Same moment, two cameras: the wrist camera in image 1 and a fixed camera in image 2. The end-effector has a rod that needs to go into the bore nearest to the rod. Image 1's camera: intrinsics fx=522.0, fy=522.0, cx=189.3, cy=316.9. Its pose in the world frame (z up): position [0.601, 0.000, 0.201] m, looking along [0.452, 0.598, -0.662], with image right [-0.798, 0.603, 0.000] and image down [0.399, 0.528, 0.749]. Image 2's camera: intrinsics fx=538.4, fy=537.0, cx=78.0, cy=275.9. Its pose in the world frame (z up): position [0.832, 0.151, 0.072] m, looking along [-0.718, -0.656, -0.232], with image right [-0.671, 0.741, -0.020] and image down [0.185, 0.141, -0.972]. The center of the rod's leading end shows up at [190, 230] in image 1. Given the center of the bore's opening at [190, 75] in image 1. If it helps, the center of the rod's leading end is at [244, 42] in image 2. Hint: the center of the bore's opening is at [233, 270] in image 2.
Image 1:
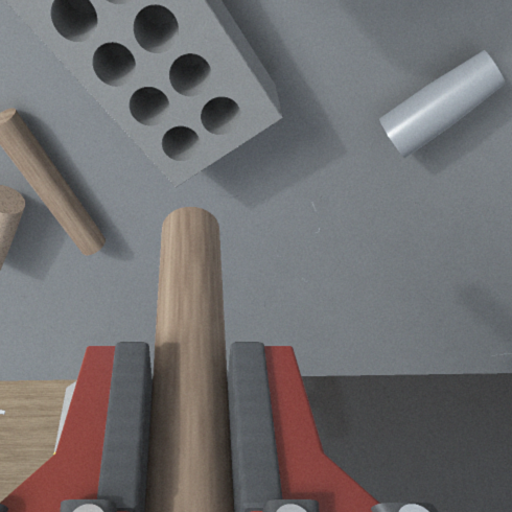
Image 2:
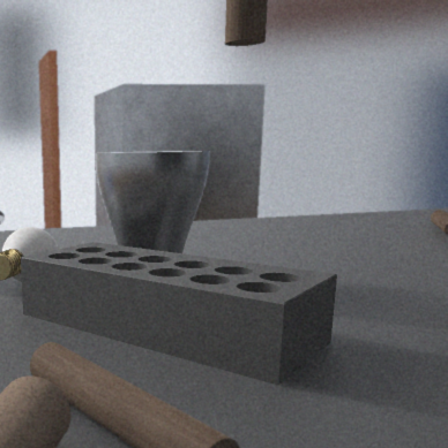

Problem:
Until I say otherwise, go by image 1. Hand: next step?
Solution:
It's lined up and straight, so slide it straight in.
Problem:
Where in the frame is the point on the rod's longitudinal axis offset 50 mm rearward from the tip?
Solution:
[189, 422]
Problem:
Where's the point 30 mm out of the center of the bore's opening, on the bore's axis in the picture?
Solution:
[190, 120]
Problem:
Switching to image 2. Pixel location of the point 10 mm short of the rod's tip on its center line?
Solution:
[246, 10]
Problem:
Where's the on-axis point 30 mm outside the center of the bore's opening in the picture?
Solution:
[237, 189]
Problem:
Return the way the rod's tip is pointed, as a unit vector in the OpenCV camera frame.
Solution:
[0.02, 0.97, 0.23]
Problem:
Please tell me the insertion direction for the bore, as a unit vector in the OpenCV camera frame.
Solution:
[0.02, 0.97, 0.23]
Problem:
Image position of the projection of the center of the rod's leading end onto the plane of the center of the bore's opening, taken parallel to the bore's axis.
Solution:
[233, 270]
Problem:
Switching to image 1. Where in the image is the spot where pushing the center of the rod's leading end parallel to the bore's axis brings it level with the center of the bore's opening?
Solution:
[190, 76]
